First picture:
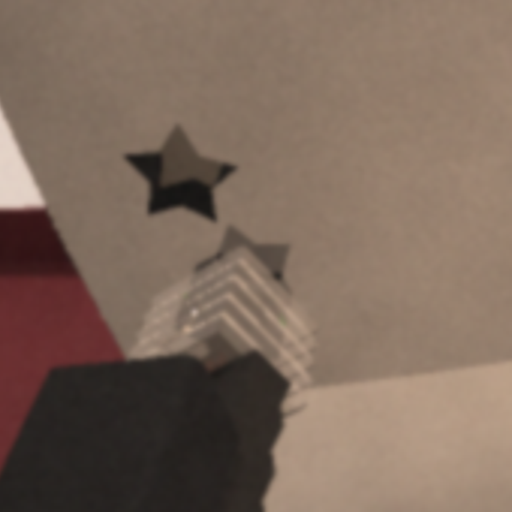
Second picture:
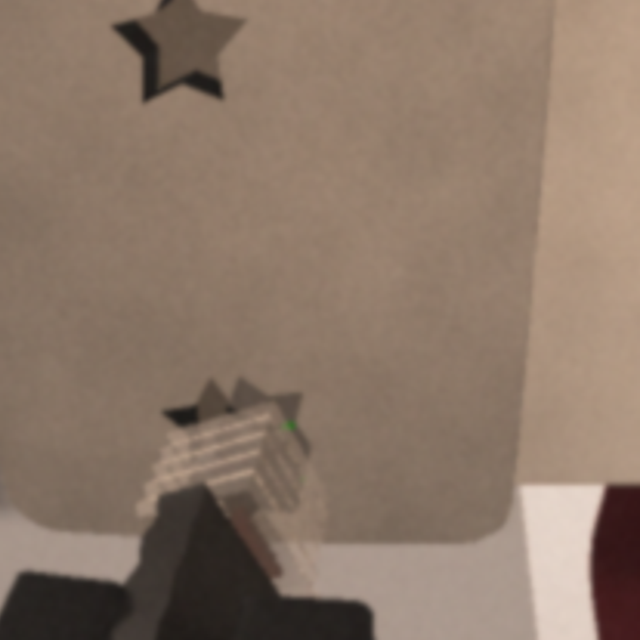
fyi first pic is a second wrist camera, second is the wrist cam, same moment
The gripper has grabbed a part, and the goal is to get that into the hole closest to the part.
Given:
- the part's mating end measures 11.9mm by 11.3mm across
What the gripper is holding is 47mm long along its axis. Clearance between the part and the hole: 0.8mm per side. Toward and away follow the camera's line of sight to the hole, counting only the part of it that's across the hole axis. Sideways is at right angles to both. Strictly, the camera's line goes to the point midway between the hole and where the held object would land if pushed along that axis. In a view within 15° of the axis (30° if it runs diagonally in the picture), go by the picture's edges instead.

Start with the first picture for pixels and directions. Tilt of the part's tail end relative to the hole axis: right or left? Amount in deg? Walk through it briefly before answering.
Leading end at (249, 265)
10 mm back along its center line: (232, 320)
If it were straight, that would be at (233, 323)
The difference has a component of 2.4 px left
At about 9.34 px/mm, that's 2.4 / 9.34 = 0.3 mm
Its tail end leans asin(0.3 / 10) = 2° that way, so its leading end points right
Answer: left, 2°
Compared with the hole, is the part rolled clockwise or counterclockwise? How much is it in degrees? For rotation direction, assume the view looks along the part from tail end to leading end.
counterclockwise, 22°
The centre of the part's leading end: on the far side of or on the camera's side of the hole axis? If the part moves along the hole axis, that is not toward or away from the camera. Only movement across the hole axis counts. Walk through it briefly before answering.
The first picture: leading end at (249, 265), hole at (180, 177)
The second picture: leading end at (264, 418), hole at (217, 427)
Let g be the gap along the axis, d the offset away from the first picture's camera, and s the offset to the right in the first picture
s ≈ 11.3 mm
In the first picture it looks 6.0 mm out along the axis: 0.59 g + 0.8 d - 0.07 s = 6.0
In the second picture it looks 4.8 mm across the axis (right is positive): 0.96 d + 0.27 s = 4.8
Solving: g = 9.0 mm, d = 1.8 mm
Answer: far side
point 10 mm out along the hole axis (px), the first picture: (158, 225)
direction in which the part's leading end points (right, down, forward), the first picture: [-0.01, -0.50, 0.86]
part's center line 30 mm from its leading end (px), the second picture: (206, 618)
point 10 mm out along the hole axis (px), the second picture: (202, 477)
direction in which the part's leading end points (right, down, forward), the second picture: [-0.01, -0.50, 0.87]
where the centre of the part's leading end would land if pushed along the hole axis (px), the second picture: (274, 374)
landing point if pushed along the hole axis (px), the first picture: (261, 220)
